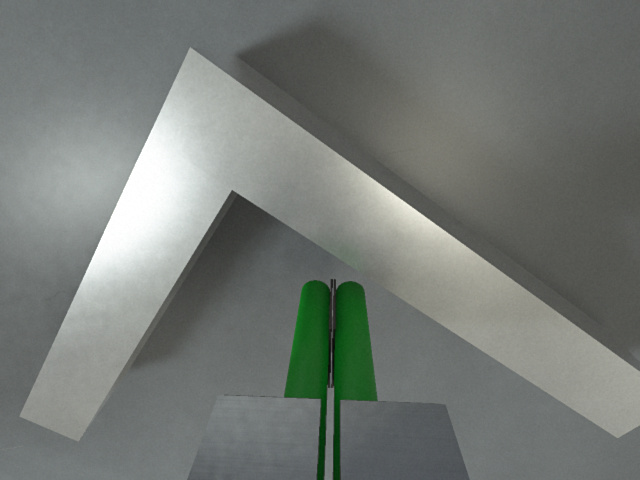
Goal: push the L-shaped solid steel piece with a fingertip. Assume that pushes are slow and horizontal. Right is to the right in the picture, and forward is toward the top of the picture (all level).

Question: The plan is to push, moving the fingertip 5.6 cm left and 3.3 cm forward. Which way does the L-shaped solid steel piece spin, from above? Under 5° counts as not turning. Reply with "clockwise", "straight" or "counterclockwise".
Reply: straight

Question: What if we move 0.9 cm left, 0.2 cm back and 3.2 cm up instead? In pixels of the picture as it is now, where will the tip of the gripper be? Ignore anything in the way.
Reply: (292, 396)

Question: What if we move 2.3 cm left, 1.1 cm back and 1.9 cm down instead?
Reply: (270, 299)

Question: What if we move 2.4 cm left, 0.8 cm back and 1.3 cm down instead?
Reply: (263, 300)
